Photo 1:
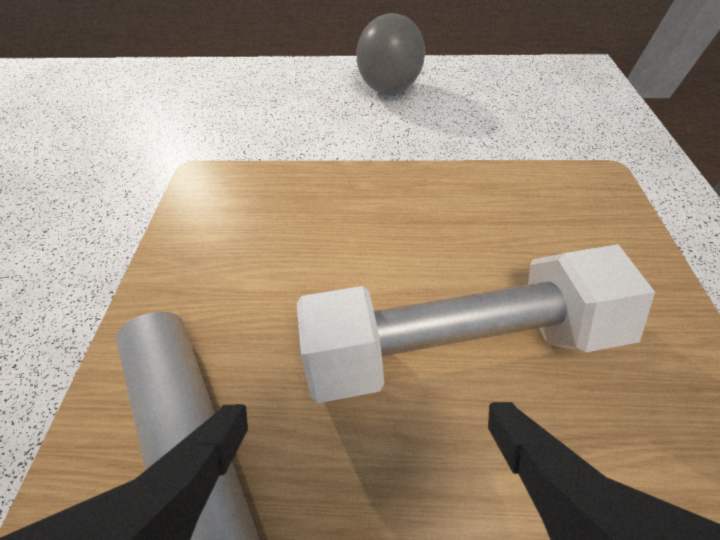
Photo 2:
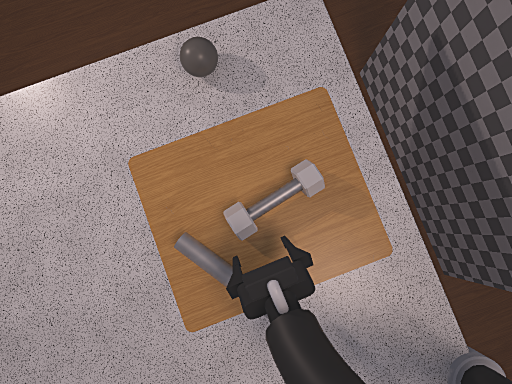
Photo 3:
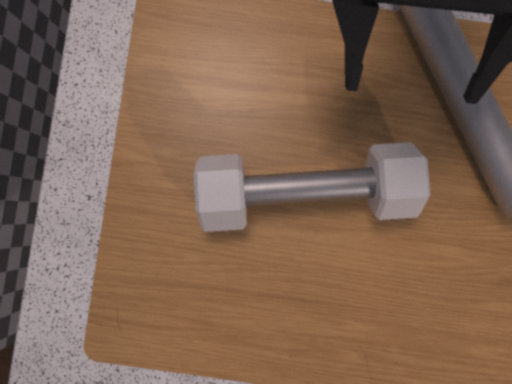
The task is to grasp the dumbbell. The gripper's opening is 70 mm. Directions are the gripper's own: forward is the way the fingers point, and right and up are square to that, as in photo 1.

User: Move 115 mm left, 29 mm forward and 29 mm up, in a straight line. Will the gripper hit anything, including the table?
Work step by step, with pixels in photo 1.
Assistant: Path of the gripper's tip: [367, 416] to [48, 297]
Height above the table: 88 mm to 88 mm
Nothing is in the way.
Answer: No.

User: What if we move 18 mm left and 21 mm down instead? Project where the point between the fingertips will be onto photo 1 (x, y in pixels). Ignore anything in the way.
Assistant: [309, 479]

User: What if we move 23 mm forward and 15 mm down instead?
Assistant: [367, 416]

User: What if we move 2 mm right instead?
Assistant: [373, 416]

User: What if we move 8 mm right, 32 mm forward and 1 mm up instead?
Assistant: [388, 363]

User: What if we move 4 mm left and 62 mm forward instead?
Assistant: [357, 337]

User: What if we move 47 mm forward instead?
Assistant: [366, 350]
